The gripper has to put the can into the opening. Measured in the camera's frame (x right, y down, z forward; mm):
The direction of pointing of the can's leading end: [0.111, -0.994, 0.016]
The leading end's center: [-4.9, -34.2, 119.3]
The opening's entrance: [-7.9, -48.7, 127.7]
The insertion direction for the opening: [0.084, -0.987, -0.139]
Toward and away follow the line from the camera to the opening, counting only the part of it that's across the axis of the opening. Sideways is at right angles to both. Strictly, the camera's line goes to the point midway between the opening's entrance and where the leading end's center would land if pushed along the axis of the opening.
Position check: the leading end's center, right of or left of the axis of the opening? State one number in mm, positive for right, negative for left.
3.5
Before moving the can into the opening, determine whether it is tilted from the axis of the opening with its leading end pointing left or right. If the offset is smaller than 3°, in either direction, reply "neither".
neither
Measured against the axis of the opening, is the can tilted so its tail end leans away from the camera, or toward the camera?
Toward
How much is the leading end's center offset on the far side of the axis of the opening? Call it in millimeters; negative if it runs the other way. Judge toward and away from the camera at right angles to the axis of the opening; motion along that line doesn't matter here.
-10.6
